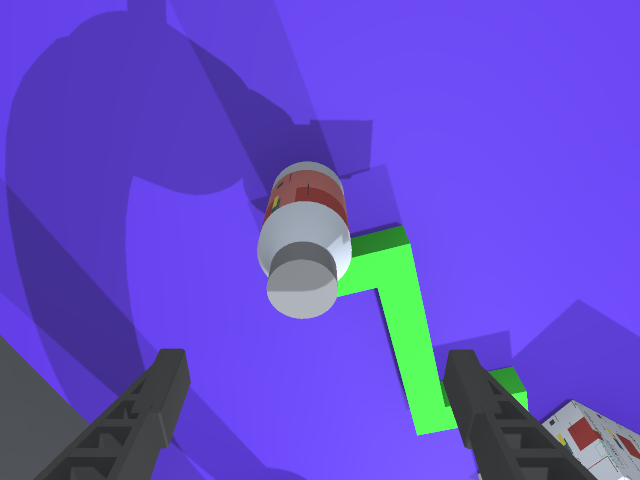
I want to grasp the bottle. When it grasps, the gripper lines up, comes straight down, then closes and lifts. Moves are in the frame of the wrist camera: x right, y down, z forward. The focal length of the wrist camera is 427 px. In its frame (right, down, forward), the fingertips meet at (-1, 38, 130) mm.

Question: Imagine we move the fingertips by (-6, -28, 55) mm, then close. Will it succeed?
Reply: Yes

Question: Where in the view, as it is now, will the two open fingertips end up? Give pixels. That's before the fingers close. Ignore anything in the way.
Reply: (215, 263) and (395, 263)
